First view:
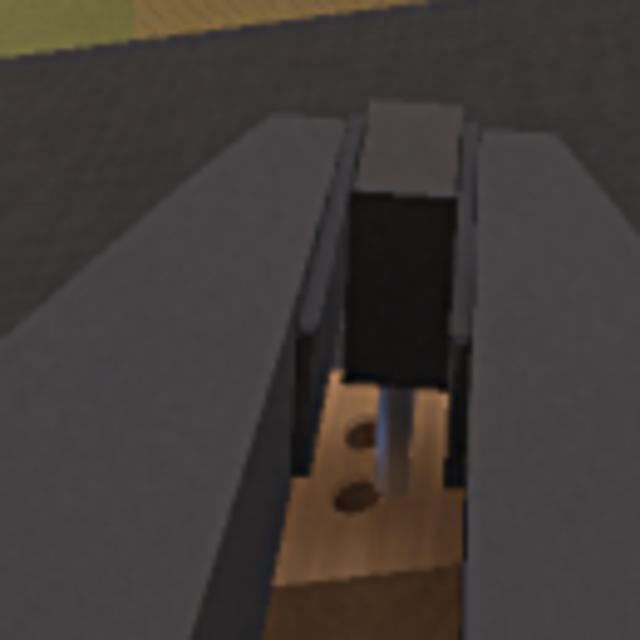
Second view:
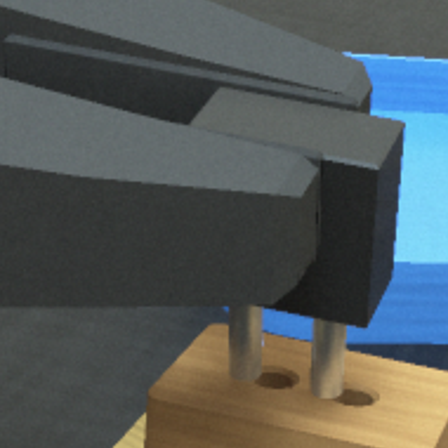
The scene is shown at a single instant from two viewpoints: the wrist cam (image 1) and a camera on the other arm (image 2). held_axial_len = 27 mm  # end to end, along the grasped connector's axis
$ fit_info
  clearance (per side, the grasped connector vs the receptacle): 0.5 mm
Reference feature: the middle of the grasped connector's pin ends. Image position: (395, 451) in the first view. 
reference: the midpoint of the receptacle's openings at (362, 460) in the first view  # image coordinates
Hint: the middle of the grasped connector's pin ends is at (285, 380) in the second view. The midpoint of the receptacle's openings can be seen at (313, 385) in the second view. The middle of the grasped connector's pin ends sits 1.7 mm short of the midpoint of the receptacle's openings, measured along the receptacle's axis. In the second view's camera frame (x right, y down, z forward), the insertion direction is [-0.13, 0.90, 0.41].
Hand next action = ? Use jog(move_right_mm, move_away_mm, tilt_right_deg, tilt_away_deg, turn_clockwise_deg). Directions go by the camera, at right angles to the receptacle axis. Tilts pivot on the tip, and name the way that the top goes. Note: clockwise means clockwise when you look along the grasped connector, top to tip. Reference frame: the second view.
jog(2.7, 2.9, 3, 11, 0)
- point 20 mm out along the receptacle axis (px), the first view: (331, 234)
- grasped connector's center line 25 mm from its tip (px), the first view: (410, 164)
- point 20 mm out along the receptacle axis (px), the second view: (335, 189)
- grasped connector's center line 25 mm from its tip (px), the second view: (294, 144)
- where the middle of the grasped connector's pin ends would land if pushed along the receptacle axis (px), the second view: (283, 395)
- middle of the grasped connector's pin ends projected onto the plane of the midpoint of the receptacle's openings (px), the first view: (398, 470)
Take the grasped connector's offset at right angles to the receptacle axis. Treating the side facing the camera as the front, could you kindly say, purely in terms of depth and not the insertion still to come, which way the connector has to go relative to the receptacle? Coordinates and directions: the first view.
Toward the back
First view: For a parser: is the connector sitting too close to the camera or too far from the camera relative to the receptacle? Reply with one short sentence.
It is too close to the camera.
